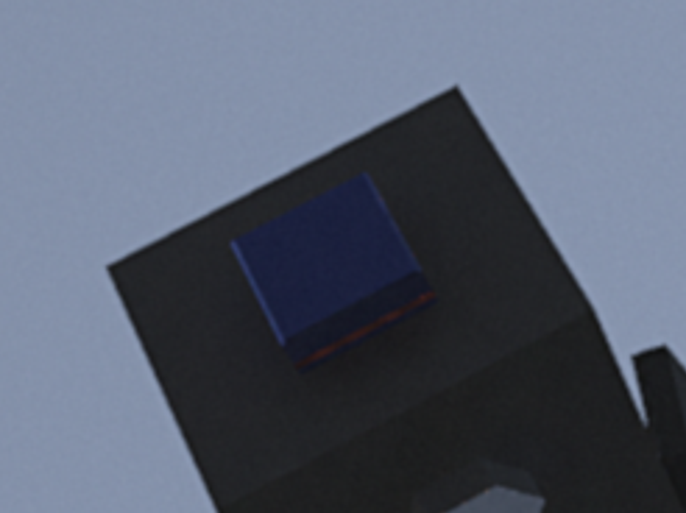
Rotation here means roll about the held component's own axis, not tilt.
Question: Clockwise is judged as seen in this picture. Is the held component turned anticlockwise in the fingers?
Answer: Yes
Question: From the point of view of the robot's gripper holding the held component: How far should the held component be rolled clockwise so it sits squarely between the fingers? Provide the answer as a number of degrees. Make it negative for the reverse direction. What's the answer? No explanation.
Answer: -15
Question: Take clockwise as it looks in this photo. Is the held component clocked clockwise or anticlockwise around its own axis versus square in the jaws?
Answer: Anticlockwise
